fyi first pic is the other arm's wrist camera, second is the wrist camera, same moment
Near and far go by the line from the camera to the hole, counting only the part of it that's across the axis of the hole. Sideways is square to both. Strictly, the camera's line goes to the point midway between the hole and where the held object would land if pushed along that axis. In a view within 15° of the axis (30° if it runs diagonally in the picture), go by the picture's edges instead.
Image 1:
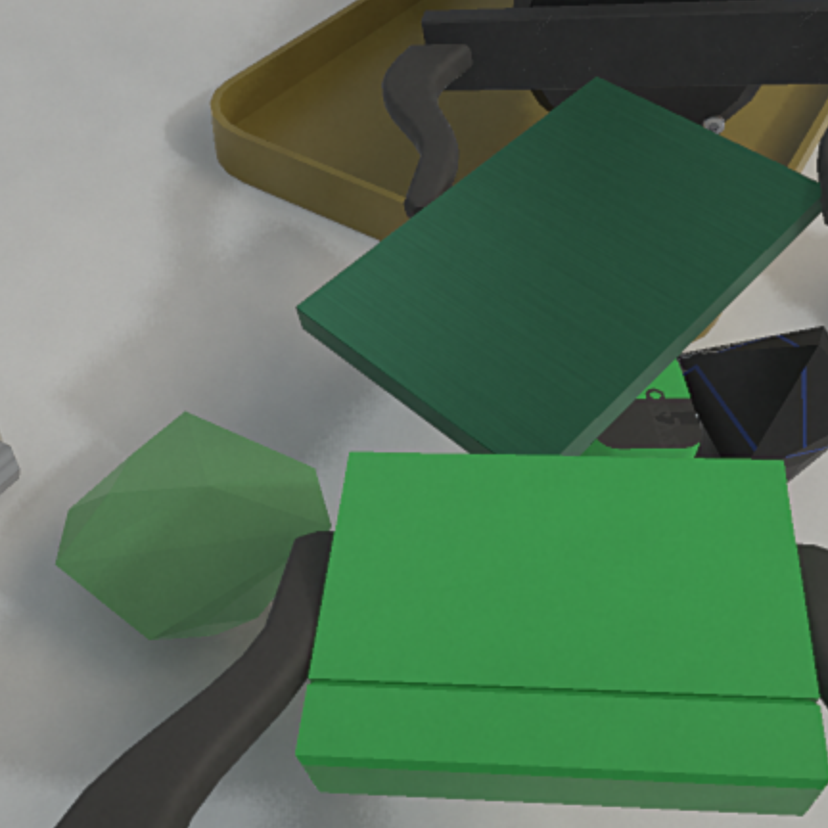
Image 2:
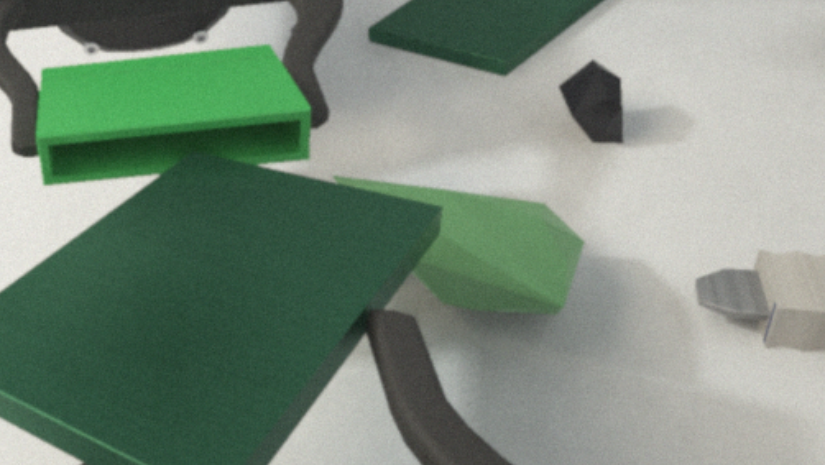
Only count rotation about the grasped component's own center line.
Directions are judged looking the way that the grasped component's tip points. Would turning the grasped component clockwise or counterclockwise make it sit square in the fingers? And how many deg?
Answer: Clockwise, 4 deg
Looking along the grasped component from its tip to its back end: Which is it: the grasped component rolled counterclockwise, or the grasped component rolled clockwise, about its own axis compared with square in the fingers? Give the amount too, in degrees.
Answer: Clockwise, 4 deg
